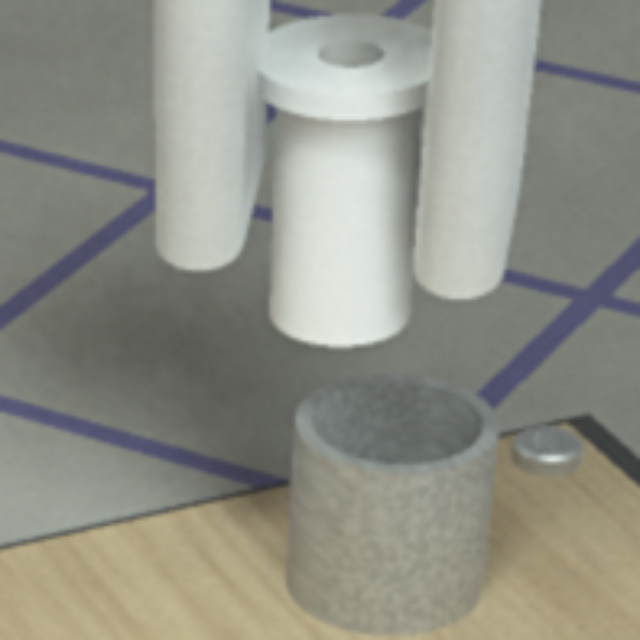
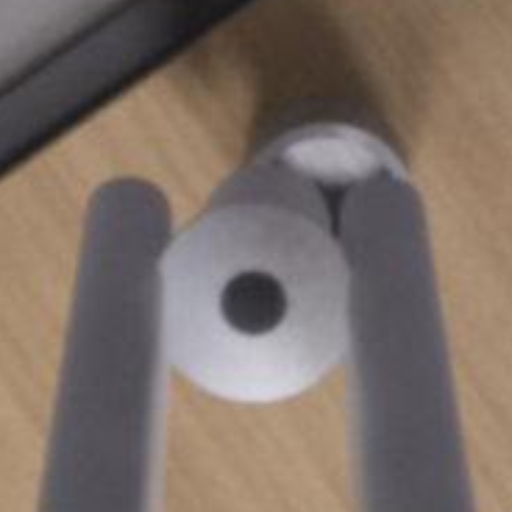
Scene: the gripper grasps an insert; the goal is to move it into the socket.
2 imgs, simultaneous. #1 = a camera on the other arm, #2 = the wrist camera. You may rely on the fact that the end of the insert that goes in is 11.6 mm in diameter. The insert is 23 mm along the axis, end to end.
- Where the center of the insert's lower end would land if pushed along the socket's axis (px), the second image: (267, 202)
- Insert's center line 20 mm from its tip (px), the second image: (255, 293)
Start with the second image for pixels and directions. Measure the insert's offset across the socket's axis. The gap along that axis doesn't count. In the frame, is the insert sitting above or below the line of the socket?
Above
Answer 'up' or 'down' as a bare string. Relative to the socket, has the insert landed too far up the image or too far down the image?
up
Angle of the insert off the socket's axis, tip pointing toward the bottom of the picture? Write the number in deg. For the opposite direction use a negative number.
0
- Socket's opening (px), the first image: (397, 422)
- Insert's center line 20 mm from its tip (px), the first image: (349, 84)
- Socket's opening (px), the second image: (326, 213)
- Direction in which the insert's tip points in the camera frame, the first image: [0.05, 0.77, 0.63]
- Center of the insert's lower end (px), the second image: (265, 227)
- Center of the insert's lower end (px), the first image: (339, 312)
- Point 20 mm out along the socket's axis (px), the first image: (415, 202)
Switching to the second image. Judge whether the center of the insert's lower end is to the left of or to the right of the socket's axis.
Left
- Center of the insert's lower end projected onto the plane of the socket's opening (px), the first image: (333, 410)
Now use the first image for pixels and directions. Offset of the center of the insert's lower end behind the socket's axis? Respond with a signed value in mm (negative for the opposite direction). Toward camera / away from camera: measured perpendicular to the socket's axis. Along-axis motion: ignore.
+1.5
